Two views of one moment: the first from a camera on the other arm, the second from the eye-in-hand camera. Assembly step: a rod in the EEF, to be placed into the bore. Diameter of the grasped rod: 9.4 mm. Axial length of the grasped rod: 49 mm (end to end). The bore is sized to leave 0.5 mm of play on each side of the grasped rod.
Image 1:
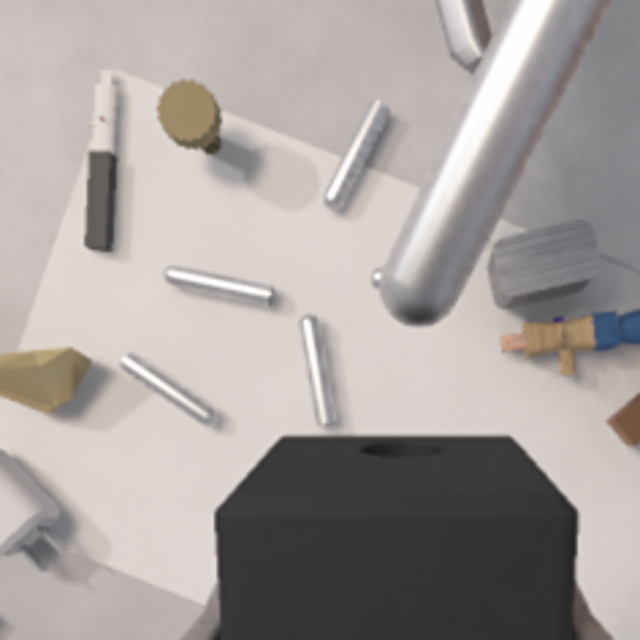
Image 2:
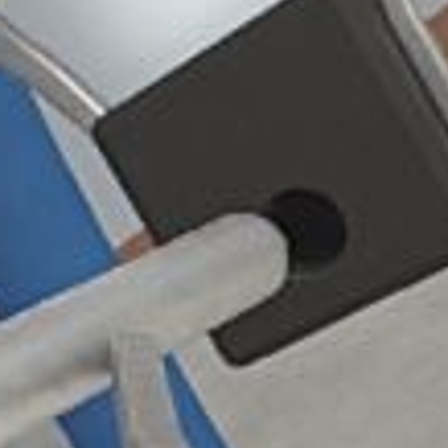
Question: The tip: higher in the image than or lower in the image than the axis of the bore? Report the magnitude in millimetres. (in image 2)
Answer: Higher, 2 mm

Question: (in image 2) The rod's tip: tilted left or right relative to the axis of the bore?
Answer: Right

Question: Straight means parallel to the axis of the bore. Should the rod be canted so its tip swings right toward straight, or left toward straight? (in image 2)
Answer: Left

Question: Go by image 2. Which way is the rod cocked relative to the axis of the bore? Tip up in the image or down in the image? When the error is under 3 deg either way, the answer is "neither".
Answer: Up

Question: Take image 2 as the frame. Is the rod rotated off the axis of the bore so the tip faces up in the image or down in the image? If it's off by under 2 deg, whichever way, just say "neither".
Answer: Up

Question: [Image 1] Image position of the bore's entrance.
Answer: [402, 448]

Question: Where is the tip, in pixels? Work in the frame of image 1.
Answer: [401, 322]

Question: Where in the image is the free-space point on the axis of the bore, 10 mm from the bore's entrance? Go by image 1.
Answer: [402, 367]

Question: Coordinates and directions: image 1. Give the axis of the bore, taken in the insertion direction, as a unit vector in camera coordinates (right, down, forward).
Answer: [0.00, 0.97, 0.24]

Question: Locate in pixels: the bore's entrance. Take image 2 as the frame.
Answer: [300, 234]

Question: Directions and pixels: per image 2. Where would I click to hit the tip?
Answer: [268, 245]

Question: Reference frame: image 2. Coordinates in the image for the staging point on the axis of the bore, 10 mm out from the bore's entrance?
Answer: [285, 251]

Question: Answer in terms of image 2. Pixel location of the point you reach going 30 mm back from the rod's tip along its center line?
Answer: [67, 349]

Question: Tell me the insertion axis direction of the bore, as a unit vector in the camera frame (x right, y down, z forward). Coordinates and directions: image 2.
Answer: [0.36, -0.23, 0.90]

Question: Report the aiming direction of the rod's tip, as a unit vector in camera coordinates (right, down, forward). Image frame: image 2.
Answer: [0.72, -0.33, 0.61]

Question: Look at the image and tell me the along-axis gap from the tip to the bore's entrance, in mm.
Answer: 15 mm

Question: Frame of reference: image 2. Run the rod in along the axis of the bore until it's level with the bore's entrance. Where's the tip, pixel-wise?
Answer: [292, 218]

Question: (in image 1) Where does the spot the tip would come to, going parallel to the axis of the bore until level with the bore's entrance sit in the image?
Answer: [401, 451]

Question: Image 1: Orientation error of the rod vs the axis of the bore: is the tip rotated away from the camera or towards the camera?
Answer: Away

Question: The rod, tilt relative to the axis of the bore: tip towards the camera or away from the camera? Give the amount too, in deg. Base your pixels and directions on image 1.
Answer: Away, 5.8 deg

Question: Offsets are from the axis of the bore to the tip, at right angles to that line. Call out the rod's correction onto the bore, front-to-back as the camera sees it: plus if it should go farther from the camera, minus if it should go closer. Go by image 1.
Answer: +2 mm
